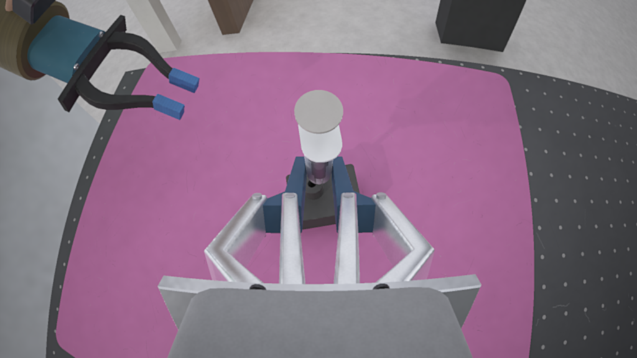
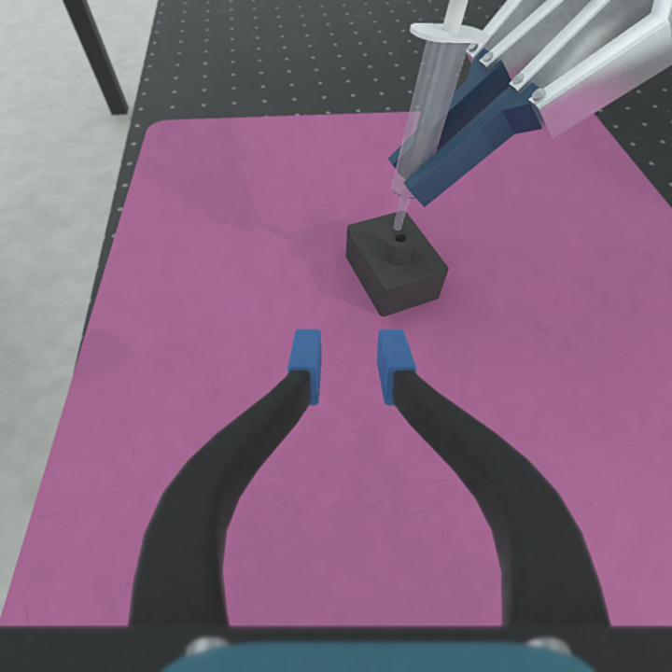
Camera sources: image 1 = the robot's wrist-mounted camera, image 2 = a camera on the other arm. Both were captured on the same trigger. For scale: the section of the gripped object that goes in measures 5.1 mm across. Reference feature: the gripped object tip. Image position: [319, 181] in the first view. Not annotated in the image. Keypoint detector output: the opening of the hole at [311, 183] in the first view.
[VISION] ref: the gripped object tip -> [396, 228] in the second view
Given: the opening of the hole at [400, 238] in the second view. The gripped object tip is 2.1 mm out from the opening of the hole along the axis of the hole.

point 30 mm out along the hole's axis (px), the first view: [306, 165]
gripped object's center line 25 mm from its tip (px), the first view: [319, 171]
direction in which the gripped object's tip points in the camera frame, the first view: [0.00, 0.28, 0.96]
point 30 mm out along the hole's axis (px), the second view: [408, 190]
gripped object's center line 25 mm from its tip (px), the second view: [408, 186]
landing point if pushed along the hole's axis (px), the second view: [396, 231]
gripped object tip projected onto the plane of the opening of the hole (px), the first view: [319, 182]
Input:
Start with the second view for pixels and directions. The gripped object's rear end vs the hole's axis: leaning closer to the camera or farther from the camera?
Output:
farther
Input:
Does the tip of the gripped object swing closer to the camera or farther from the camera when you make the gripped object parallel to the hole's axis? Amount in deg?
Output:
8° farther
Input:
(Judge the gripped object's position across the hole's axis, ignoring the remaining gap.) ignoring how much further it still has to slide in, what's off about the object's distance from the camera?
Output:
it's too far
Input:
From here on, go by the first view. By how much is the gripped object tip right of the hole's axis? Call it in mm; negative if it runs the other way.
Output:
5.3
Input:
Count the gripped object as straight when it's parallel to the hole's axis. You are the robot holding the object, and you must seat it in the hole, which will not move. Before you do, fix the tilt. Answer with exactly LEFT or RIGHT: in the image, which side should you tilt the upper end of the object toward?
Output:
LEFT
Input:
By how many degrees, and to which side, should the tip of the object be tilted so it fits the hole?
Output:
3° to the right
